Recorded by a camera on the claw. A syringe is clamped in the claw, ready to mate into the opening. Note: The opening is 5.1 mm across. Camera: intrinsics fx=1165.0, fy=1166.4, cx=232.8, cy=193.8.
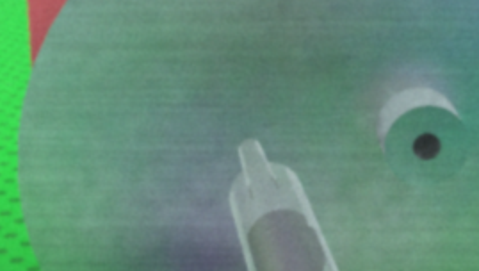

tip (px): (249, 149)
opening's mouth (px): (426, 146)
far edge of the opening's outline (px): (429, 159)
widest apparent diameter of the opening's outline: 29 px
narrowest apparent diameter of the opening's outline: 27 px
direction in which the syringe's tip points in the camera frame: [-0.11, -0.39, 0.91]
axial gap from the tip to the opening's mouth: 13.3 mm
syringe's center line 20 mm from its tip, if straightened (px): (250, 190)
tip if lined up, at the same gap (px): (438, 170)
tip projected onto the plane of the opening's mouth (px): (249, 126)
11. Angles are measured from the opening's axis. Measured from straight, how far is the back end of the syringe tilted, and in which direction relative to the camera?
5°, away from the camera
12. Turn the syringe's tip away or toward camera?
away
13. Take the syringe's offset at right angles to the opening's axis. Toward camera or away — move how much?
12.0 mm away from the camera.
